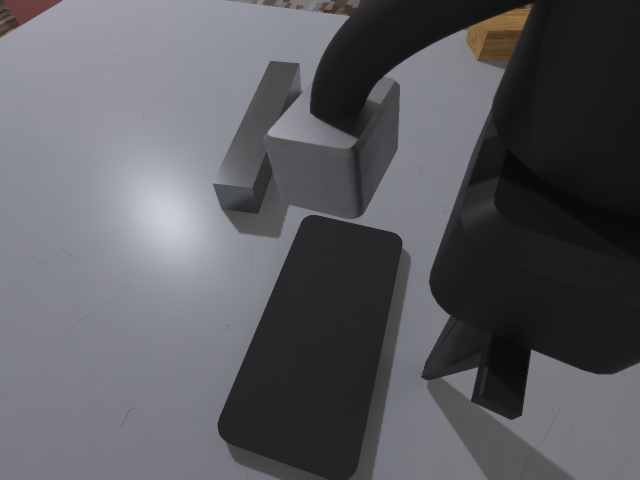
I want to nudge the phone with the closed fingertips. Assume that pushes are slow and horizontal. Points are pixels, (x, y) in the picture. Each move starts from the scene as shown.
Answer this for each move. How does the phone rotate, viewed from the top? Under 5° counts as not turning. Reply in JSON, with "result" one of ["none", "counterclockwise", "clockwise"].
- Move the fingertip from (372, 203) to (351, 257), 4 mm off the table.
{"result": "none"}
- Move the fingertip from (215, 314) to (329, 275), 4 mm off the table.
{"result": "clockwise"}
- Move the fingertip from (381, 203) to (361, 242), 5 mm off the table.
{"result": "none"}
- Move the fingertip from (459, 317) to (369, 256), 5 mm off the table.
{"result": "counterclockwise"}
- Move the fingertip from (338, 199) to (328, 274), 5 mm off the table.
{"result": "none"}
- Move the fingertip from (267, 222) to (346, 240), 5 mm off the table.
{"result": "clockwise"}
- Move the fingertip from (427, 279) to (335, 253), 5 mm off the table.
{"result": "counterclockwise"}
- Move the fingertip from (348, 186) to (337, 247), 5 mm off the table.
{"result": "none"}
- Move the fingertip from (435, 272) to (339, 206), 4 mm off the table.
{"result": "counterclockwise"}
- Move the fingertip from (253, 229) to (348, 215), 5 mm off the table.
{"result": "clockwise"}
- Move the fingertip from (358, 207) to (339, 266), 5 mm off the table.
{"result": "none"}
